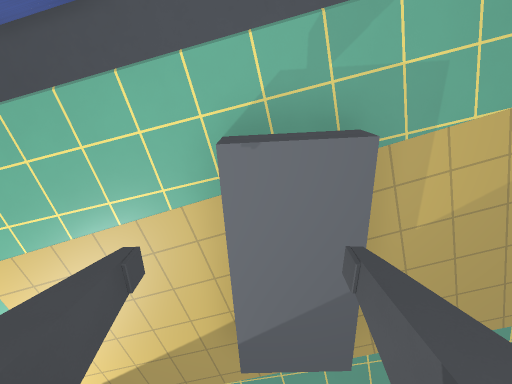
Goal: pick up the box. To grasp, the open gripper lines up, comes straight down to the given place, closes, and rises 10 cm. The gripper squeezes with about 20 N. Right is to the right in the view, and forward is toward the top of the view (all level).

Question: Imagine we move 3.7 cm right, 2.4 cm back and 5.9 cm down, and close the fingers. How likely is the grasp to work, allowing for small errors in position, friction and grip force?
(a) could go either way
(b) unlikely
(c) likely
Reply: c

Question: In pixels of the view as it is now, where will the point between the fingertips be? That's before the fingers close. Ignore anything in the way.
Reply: (293, 239)

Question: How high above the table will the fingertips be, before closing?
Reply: 1.8 cm

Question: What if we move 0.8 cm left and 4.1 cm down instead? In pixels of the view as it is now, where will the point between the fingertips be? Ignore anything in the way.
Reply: (235, 224)

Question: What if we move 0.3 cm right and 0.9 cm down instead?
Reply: (249, 250)
